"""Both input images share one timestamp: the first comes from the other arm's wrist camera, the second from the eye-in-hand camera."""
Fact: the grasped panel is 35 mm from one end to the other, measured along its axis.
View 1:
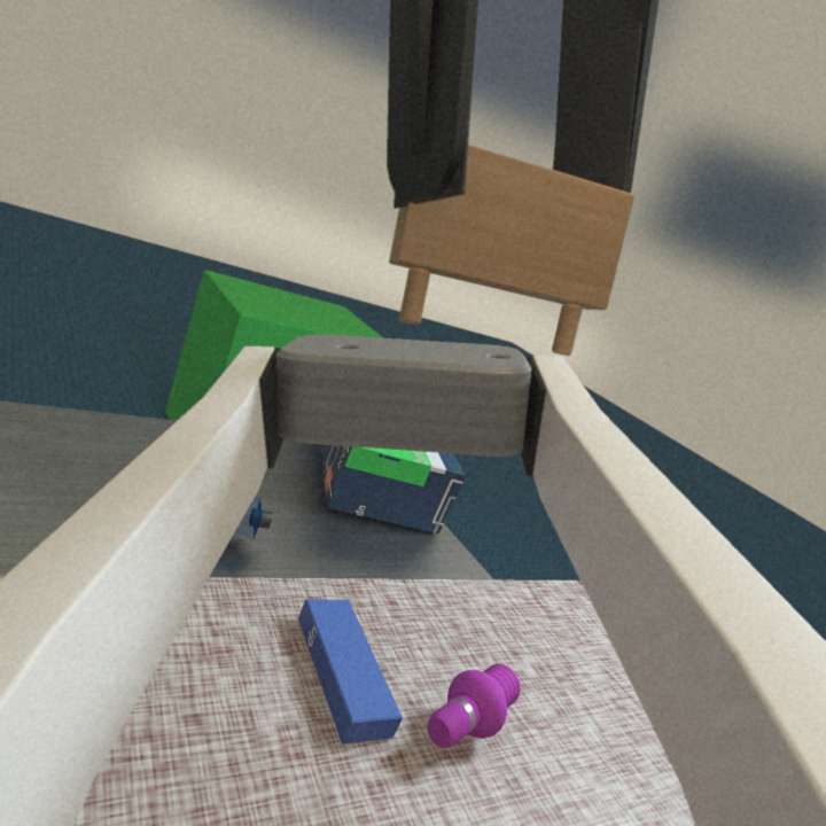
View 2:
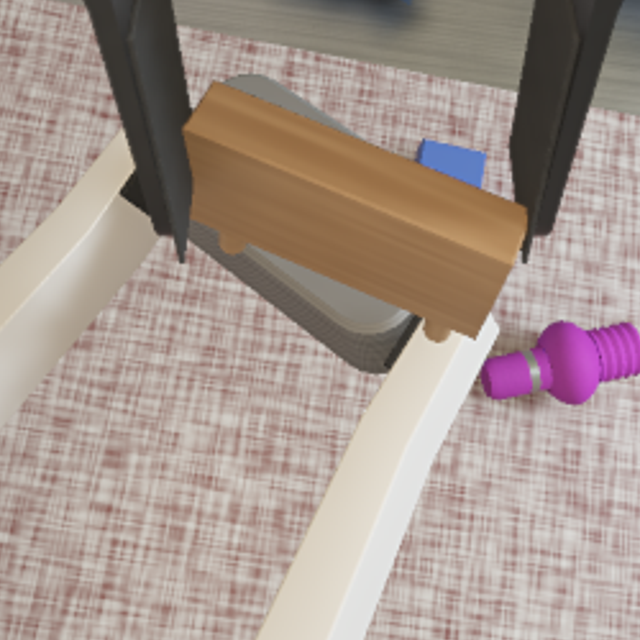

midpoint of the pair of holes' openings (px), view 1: x=422, y=351
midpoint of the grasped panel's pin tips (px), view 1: x=487, y=339
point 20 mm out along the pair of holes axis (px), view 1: x=427, y=262
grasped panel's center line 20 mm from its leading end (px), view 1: x=509, y=243
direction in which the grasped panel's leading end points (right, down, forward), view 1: [-0.20, 0.97, 0.14]
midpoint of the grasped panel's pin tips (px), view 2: x=333, y=286
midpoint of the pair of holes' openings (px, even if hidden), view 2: x=315, y=207
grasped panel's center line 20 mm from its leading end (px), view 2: x=346, y=224
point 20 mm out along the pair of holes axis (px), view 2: x=299, y=145
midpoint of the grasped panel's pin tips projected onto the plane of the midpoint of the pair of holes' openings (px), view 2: x=337, y=300
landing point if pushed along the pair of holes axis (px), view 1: x=485, y=364
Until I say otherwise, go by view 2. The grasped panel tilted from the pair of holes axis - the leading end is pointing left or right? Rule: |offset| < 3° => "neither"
left
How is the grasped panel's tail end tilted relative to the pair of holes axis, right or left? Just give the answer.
right
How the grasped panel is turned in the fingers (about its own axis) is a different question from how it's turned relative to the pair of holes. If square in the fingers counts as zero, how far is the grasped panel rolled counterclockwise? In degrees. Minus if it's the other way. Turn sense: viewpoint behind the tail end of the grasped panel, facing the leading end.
-23
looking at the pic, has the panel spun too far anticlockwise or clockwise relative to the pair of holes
anticlockwise
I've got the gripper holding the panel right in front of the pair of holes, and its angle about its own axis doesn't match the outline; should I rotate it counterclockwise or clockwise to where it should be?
Rotate it 18° clockwise.
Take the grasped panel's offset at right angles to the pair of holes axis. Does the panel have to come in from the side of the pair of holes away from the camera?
No
